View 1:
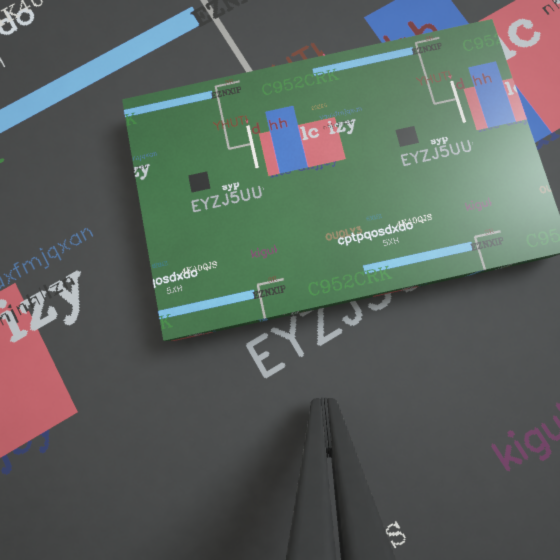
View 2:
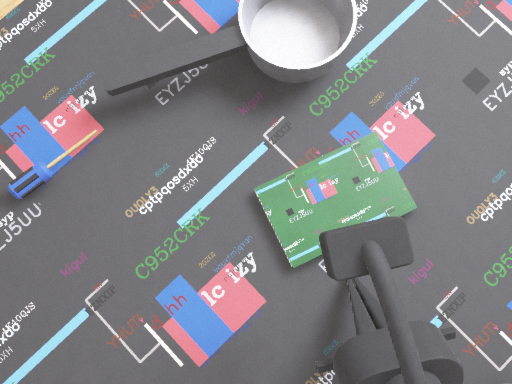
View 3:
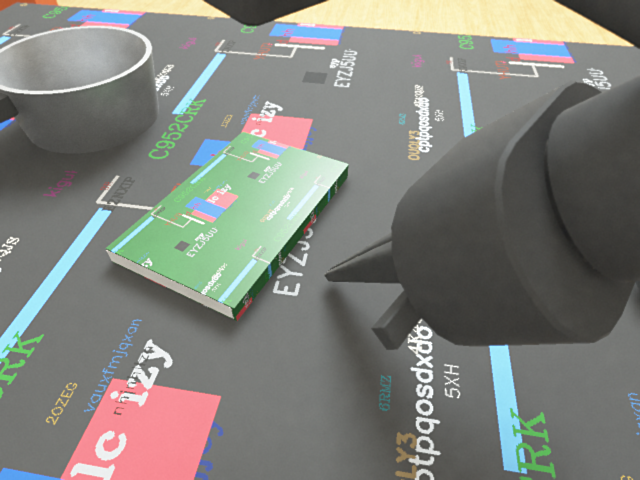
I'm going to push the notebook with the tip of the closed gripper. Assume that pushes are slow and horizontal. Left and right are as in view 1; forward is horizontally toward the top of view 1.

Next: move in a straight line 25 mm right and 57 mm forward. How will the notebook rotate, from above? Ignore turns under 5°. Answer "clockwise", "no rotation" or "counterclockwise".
counterclockwise

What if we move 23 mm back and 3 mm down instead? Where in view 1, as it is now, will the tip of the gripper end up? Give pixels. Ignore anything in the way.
(324, 473)
